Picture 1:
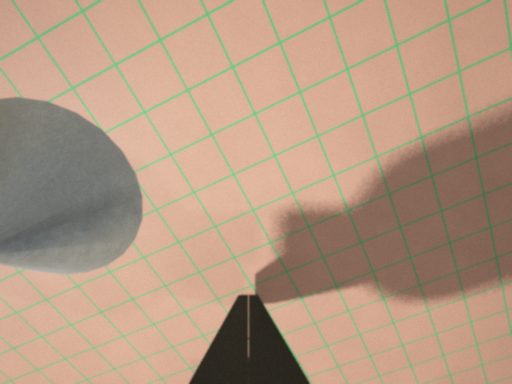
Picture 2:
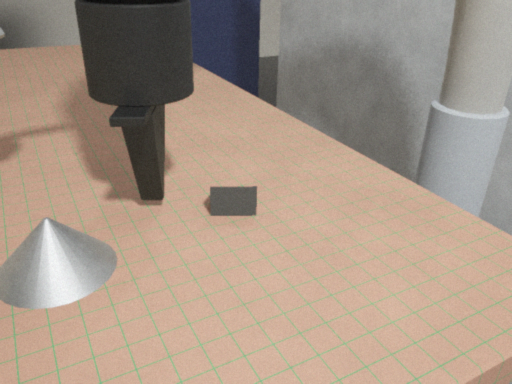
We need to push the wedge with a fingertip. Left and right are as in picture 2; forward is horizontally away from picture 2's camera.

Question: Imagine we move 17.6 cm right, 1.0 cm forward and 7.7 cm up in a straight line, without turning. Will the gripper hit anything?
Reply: No.
